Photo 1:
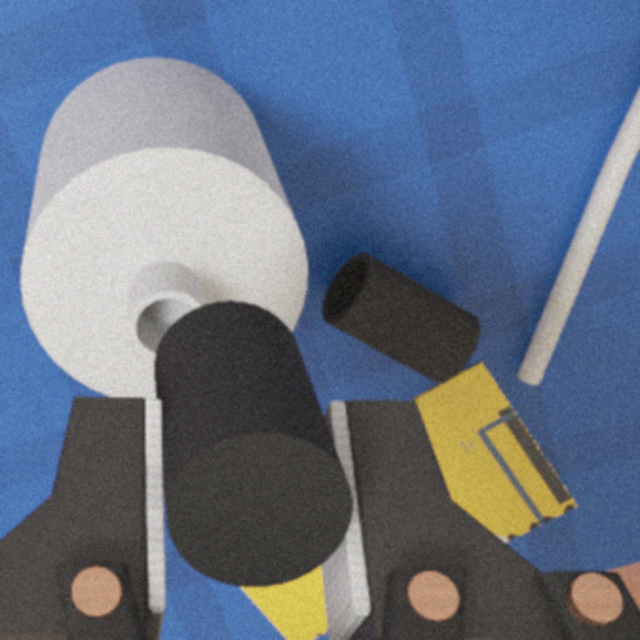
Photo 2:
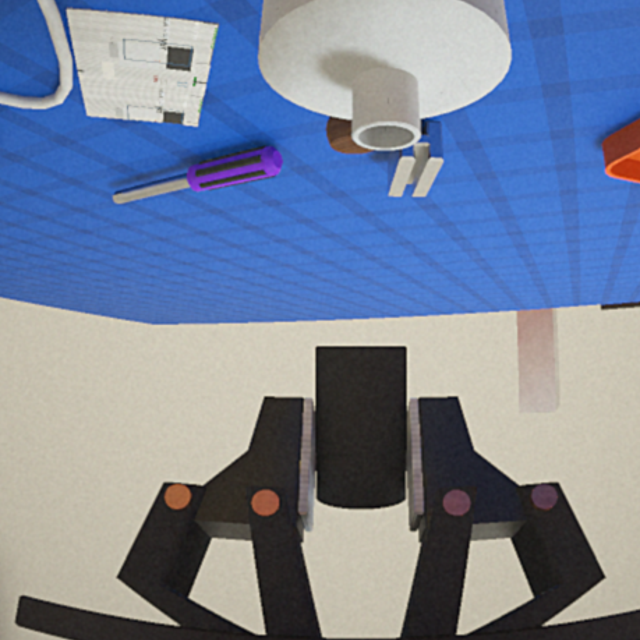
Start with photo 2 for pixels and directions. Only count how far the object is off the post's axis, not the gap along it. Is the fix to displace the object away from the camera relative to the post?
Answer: No
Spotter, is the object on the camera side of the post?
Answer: No
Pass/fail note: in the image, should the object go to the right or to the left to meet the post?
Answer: To the right
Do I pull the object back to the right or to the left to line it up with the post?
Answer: right
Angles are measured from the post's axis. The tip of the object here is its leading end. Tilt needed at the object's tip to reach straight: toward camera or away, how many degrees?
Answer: Away, 3°
